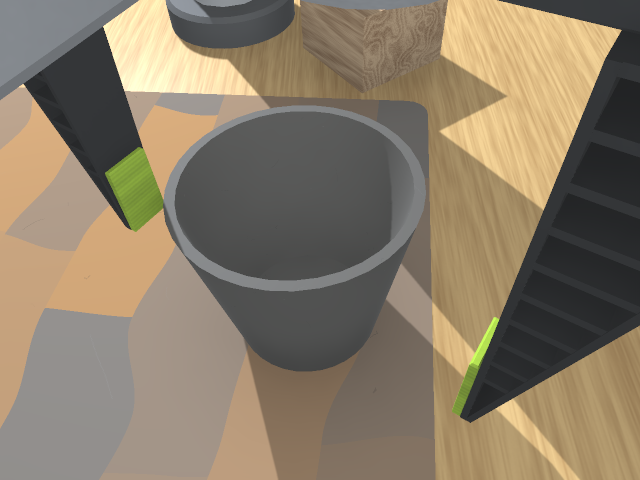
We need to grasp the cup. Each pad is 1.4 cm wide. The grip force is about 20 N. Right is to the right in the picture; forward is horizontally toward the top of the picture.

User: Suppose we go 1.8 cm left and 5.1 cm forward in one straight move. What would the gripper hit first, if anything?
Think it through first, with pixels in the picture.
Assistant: Path of the gripper's tip: [285, 292] to [239, 171]
Height above the table: 6.3 cm to 6.3 cm
After 4.0 cm, a finger hits the cup at [403, 242].
Answer: The cup
